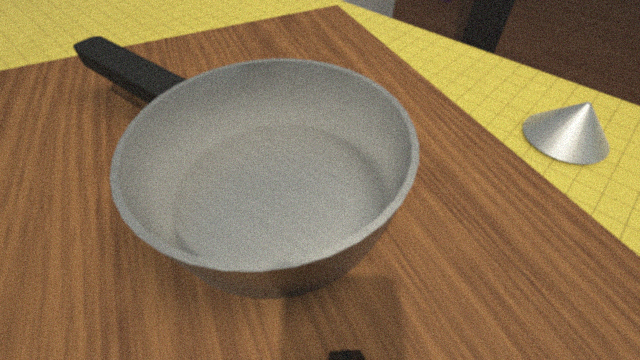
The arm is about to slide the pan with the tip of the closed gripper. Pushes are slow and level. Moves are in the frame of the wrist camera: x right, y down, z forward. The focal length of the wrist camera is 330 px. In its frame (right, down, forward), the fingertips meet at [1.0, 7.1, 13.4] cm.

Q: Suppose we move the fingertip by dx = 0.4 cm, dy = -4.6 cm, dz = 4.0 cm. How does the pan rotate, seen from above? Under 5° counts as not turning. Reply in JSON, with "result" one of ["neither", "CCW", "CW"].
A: {"result": "CCW"}

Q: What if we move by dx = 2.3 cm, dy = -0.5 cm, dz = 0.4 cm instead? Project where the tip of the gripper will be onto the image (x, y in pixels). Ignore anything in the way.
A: [397, 336]

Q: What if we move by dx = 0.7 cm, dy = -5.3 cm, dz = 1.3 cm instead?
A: [358, 220]
